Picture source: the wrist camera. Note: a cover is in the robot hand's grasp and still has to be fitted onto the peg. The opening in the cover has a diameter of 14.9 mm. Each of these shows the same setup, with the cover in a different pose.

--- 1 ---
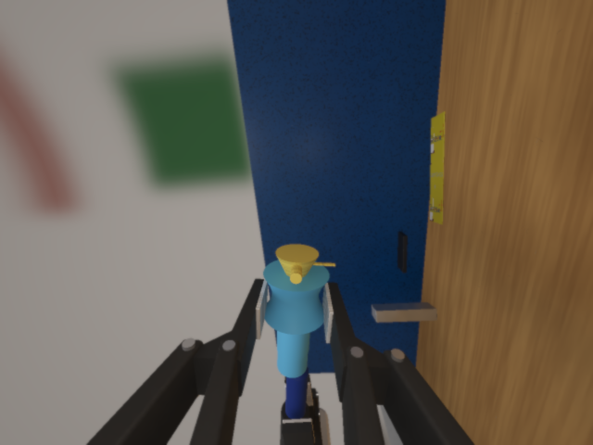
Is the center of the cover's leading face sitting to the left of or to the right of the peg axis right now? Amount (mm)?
Left, 3.9 mm

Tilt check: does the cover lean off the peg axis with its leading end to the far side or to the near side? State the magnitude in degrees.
0°

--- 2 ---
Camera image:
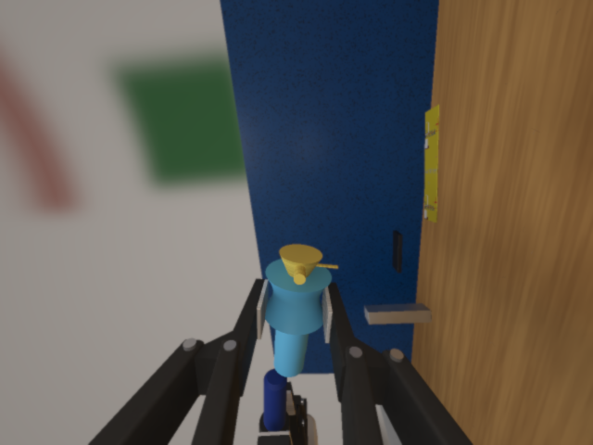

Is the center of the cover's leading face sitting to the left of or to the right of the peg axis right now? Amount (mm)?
Right, 7.9 mm

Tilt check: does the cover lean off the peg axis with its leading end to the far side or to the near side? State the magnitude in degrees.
0°

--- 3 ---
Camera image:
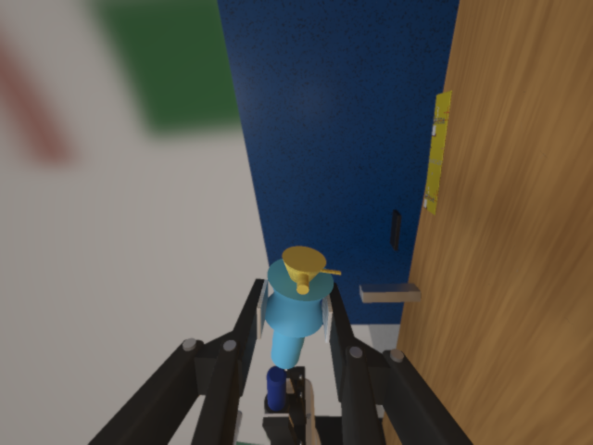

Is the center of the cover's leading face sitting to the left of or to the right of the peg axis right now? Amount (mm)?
Right, 5.9 mm

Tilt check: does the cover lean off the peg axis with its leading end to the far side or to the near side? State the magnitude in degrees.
Near side, 3°

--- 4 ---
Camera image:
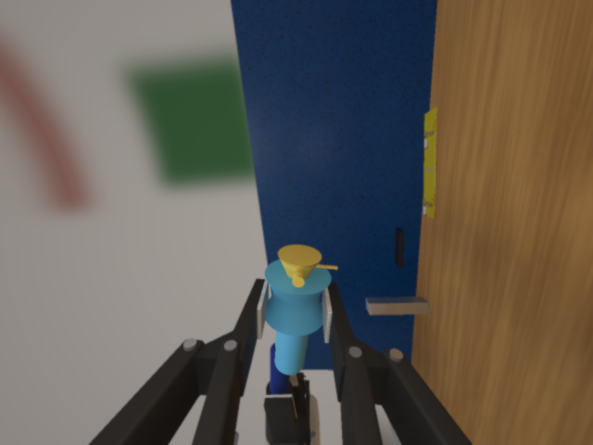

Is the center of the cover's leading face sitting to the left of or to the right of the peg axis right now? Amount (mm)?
Right, 6.3 mm

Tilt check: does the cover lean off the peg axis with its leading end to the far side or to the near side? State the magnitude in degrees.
Far side, 3°

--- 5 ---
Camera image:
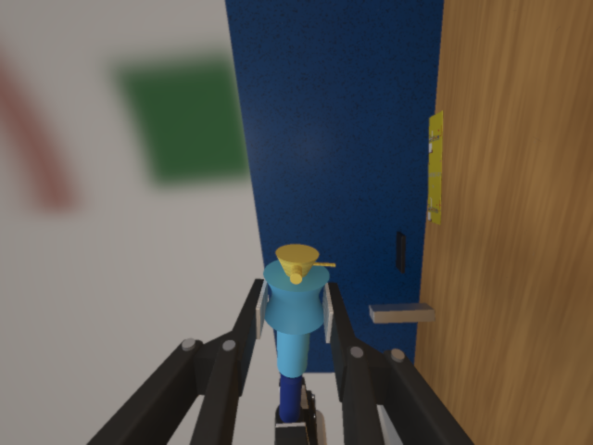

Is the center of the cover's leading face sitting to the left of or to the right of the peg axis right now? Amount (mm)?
0.0 mm

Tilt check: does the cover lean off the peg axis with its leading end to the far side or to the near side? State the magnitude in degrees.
0°

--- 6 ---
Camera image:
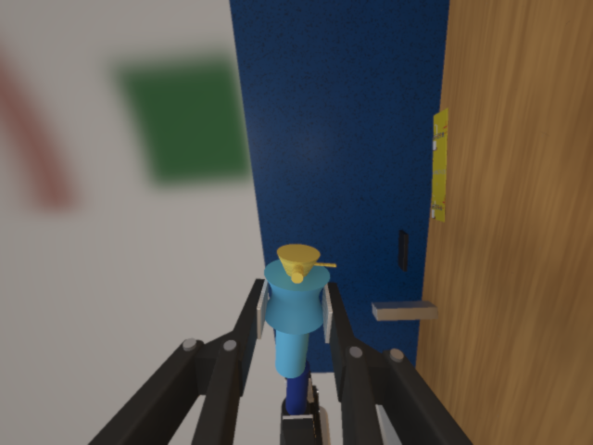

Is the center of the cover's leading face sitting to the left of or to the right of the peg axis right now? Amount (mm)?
Left, 5.6 mm

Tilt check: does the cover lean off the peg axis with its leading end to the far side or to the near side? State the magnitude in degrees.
0°

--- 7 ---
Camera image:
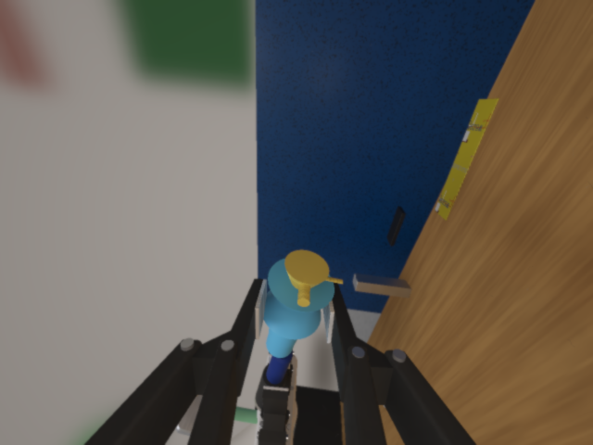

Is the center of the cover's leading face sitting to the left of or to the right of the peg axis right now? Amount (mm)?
Left, 4.7 mm

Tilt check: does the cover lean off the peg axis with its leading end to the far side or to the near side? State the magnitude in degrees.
0°

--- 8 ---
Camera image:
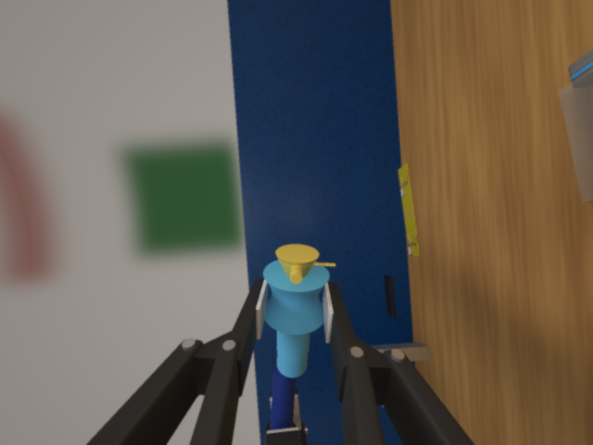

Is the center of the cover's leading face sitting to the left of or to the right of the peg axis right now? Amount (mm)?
Right, 4.4 mm

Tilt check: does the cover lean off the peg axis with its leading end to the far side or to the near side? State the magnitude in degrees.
Far side, 17°
